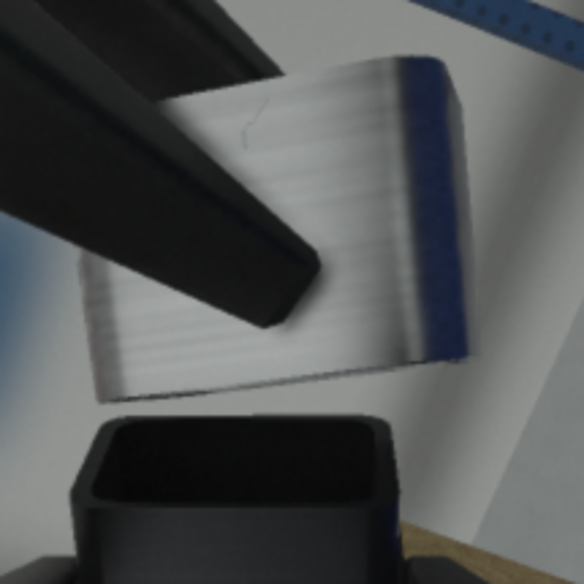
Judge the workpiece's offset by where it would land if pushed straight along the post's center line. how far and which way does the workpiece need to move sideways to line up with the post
6.7 mm left

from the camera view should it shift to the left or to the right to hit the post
to the left

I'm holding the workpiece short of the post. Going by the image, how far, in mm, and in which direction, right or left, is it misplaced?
6.7 mm, right

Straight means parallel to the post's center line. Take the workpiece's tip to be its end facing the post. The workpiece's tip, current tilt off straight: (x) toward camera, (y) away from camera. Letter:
x

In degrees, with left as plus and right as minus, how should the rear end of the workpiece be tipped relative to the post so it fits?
-5°

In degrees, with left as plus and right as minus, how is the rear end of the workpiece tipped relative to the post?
+5°

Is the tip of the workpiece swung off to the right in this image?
Yes.

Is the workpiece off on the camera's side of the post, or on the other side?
the other side
